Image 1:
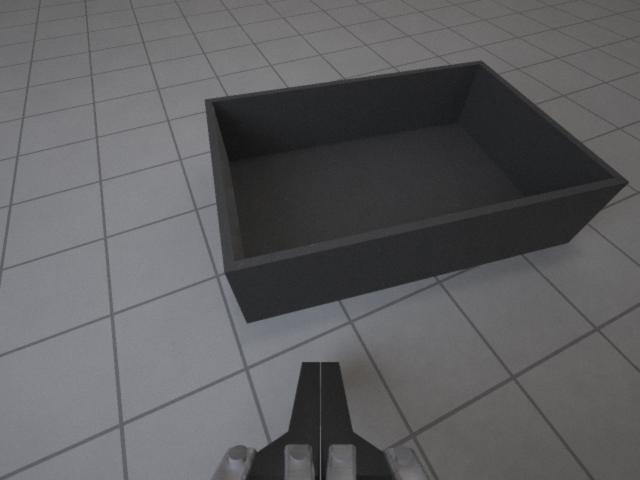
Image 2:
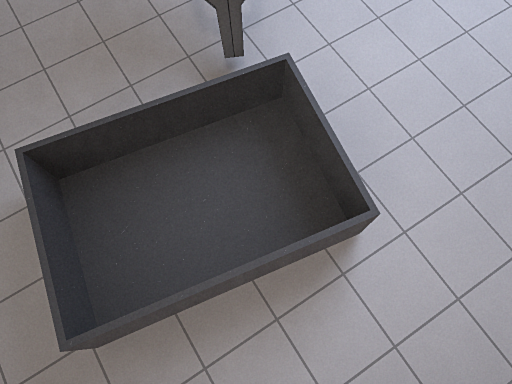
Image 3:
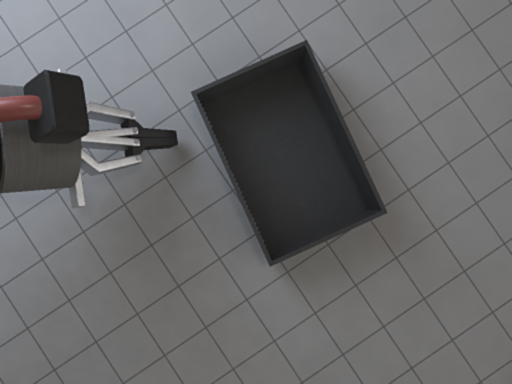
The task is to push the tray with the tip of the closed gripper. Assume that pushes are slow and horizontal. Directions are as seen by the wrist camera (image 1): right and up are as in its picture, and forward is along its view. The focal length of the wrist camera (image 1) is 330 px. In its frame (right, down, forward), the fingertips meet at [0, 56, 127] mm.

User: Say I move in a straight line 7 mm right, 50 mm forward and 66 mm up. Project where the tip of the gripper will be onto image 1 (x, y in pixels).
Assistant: [334, 220]

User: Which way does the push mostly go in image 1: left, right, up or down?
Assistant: up

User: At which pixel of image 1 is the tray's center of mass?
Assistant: [381, 180]

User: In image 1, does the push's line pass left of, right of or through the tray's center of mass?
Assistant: Left of it

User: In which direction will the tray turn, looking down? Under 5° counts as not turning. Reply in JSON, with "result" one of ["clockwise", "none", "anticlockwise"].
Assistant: {"result": "clockwise"}
